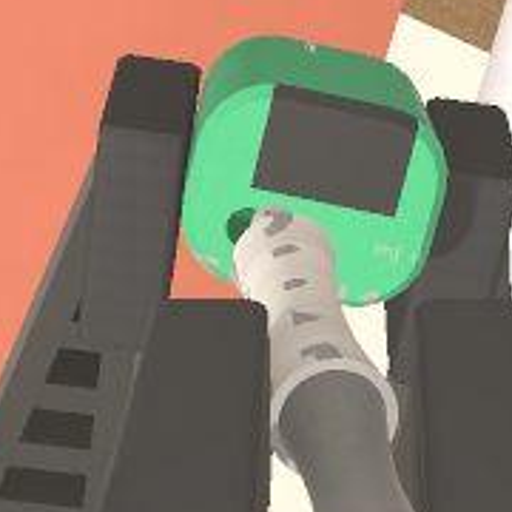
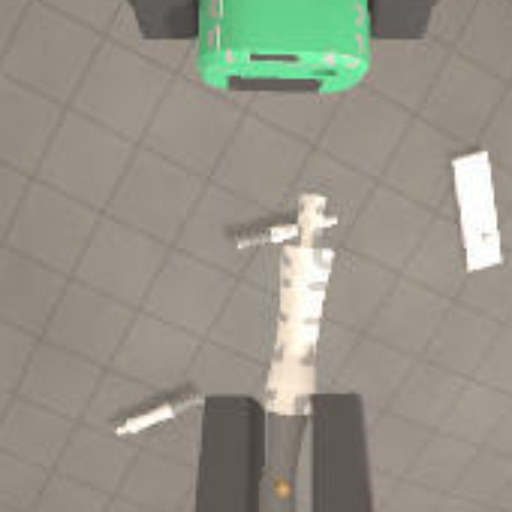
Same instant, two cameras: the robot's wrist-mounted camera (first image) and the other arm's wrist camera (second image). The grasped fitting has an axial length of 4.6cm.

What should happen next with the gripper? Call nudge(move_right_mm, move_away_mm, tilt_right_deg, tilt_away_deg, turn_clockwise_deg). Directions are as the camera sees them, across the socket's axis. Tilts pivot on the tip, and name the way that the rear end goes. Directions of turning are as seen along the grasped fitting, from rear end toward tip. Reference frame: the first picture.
nudge(-2.1, 6.6, -6, 0, 0)
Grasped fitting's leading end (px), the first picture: x=272, y=225
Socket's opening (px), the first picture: x=247, y=228
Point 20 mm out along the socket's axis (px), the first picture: x=248, y=328
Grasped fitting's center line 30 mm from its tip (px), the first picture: x=333, y=420
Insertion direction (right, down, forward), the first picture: [-0.07, -0.22, 0.97]
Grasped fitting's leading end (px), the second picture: x=313, y=196
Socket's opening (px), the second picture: x=323, y=72
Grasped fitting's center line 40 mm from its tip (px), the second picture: x=280, y=476
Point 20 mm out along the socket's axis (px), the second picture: x=321, y=223
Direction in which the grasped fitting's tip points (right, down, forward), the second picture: [0.12, -0.98, 0.16]
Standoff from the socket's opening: 15.8 mm
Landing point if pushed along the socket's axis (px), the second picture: x=314, y=84
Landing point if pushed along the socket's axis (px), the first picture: x=269, y=158
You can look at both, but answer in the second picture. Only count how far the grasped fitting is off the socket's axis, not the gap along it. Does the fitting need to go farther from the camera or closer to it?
Closer to the camera, by 6.8 mm.
